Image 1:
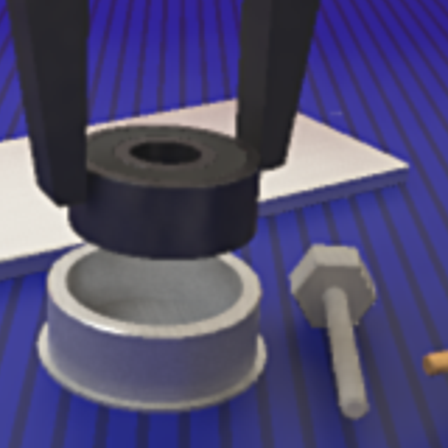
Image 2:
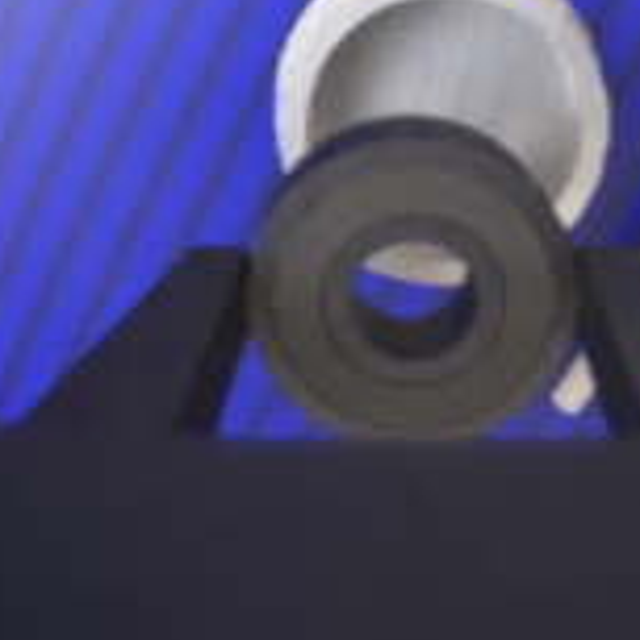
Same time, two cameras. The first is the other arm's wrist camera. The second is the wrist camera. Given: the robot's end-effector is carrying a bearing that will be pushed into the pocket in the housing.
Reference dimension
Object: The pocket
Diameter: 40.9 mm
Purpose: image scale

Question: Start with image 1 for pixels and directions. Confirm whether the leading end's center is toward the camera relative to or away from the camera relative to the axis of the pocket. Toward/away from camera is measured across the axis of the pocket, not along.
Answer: toward
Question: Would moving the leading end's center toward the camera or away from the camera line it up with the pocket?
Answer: away
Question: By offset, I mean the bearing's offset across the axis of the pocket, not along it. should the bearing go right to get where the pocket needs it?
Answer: no
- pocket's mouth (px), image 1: (153, 281)
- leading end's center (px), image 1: (161, 221)
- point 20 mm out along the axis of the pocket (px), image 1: (156, 201)
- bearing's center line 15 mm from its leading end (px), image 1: (165, 155)
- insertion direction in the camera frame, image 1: [-0.01, 0.94, 0.33]
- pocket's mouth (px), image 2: (444, 130)
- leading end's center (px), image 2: (408, 263)
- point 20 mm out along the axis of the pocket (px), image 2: (450, 165)
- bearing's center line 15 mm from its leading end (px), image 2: (413, 301)
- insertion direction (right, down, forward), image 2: [-0.01, -0.15, 0.99]
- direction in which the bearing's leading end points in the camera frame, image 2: [-0.04, -0.11, 0.99]
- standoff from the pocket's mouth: 0.022 m
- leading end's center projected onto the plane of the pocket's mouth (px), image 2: (407, 215)
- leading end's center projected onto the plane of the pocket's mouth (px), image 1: (158, 311)
